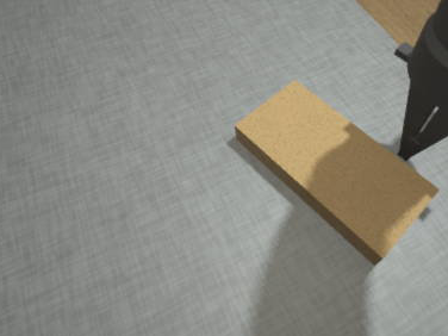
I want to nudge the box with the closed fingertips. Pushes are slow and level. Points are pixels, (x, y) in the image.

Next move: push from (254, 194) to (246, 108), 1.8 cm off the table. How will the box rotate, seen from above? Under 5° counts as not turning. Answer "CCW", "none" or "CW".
CW
